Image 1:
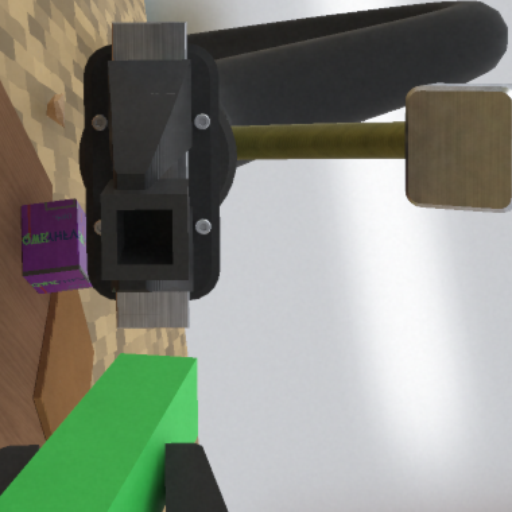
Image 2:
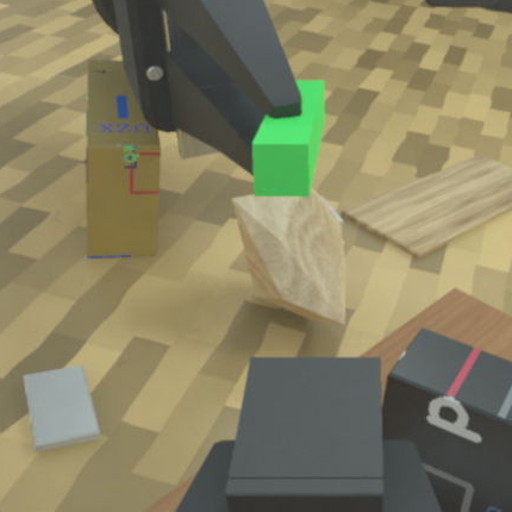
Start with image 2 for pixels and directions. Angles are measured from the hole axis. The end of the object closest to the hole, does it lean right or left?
It leans left.
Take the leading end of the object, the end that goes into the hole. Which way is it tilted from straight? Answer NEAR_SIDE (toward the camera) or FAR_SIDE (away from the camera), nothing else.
NEAR_SIDE
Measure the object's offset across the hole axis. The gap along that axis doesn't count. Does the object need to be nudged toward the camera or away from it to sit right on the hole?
Away from it
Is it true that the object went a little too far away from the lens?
No
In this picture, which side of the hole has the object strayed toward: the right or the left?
It has strayed toward the left.
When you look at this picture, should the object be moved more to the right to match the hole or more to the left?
right
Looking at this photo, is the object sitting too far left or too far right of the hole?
It's sitting too far left.
